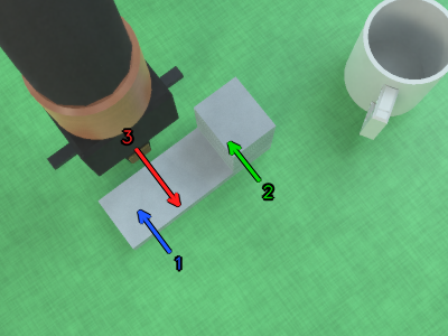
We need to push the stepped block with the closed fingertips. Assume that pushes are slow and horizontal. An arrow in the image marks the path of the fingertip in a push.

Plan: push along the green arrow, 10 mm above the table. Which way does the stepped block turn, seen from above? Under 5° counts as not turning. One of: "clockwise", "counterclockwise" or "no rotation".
counterclockwise
